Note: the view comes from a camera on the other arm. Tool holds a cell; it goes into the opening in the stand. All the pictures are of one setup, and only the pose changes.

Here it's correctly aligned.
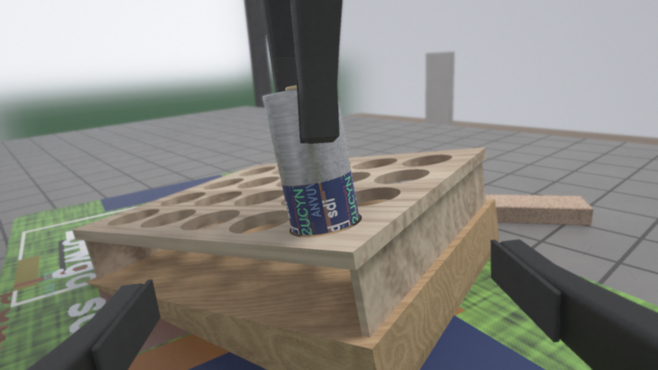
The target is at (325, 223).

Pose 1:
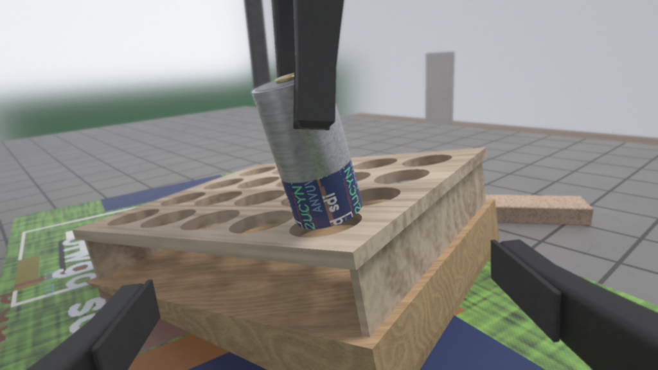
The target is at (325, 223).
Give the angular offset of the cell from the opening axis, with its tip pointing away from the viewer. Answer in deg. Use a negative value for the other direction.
9

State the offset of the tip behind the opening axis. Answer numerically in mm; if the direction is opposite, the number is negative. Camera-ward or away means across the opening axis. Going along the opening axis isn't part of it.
-1

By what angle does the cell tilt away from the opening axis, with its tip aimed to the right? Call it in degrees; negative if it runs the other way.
5

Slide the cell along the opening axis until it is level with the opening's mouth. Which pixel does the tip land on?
(331, 222)

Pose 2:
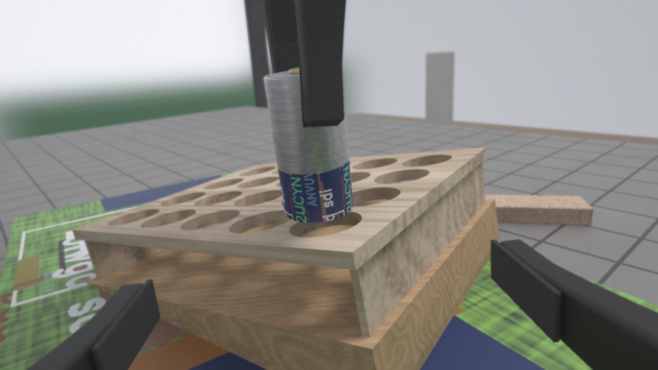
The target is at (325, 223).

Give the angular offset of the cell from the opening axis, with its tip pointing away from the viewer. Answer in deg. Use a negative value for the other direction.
9

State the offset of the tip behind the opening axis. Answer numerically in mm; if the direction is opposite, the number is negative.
2

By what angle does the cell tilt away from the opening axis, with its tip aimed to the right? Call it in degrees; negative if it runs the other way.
-4

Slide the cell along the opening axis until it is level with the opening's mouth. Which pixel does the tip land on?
(321, 222)

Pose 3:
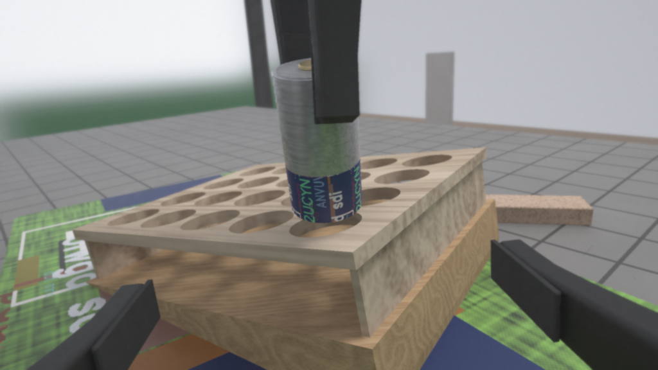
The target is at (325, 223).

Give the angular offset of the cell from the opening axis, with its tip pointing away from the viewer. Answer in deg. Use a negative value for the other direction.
18

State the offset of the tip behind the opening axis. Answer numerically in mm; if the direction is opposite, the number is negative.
-2

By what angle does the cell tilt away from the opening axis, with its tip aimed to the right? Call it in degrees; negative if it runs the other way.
-5

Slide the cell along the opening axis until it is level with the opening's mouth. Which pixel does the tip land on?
(330, 223)

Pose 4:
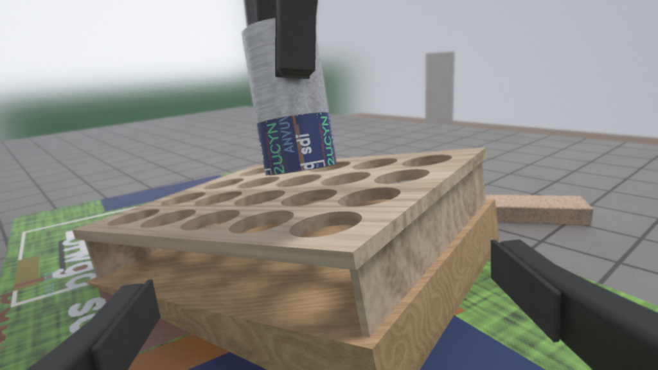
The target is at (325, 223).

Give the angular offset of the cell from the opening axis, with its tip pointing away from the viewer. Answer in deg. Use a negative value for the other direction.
-8

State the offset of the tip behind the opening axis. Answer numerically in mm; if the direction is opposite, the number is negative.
-2

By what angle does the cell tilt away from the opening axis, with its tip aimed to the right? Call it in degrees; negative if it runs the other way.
-2

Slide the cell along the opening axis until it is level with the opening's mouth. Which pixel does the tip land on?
(313, 227)

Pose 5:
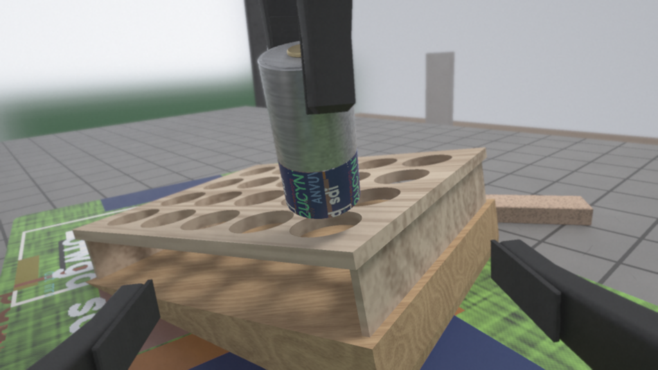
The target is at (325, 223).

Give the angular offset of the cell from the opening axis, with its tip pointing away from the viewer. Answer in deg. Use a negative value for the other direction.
22

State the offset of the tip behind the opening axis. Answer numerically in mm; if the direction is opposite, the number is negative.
-10

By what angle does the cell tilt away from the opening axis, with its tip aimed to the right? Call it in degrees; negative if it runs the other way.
-3

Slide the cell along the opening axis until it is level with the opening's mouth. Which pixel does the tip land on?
(330, 230)

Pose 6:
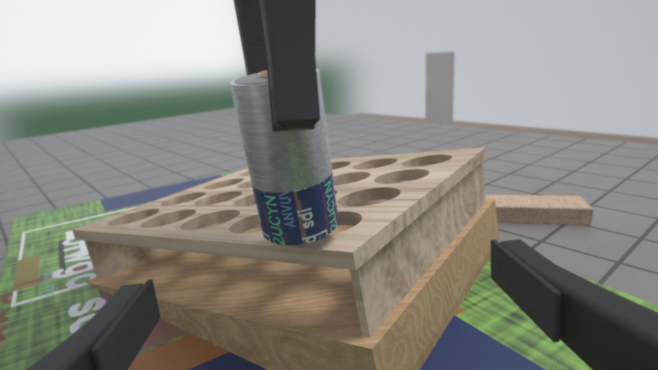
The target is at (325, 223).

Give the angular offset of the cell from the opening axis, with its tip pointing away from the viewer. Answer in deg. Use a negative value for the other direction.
11

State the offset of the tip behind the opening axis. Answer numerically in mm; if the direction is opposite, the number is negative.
-15

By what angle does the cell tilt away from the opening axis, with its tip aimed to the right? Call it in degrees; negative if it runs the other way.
-2

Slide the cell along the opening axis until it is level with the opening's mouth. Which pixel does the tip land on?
(303, 241)

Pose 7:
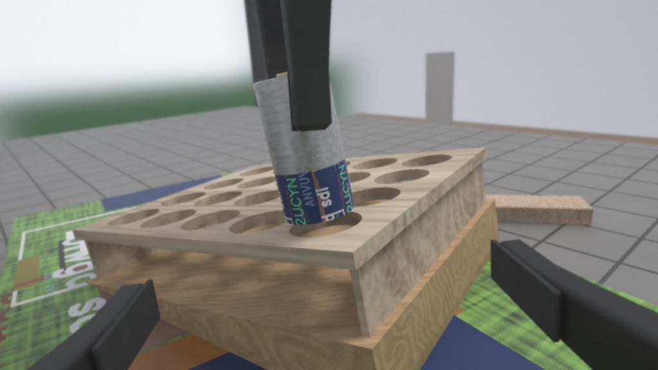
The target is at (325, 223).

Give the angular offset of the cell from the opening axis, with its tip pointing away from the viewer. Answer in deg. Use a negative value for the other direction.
1

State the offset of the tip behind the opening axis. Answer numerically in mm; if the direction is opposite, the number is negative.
-2

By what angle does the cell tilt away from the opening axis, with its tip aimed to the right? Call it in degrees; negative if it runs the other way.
1

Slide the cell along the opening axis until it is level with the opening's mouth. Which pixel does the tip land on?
(322, 225)
